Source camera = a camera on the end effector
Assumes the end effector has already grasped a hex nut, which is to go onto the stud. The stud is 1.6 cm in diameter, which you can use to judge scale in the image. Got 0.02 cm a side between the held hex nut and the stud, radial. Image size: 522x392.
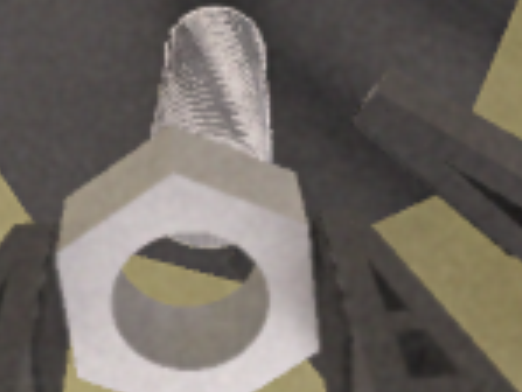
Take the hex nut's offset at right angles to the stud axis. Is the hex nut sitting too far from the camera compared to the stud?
Yes

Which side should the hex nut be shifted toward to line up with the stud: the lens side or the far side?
the lens side

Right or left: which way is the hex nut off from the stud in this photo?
It's off to the left.

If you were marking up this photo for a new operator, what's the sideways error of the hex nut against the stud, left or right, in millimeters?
Left, 2.0 mm

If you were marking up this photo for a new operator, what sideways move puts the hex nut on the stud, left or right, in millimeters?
Right, 2.0 mm

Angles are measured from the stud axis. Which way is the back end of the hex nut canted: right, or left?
It's canted right.
